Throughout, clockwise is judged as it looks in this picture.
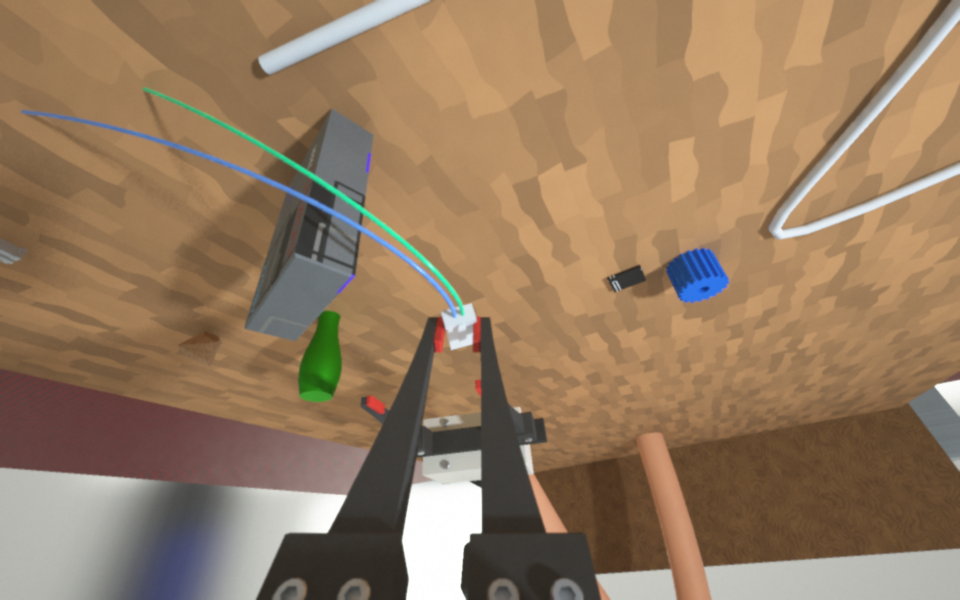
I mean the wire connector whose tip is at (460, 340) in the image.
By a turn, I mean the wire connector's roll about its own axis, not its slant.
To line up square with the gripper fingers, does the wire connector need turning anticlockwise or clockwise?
Clockwise
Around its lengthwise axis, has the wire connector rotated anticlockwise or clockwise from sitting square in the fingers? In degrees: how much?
17° anticlockwise
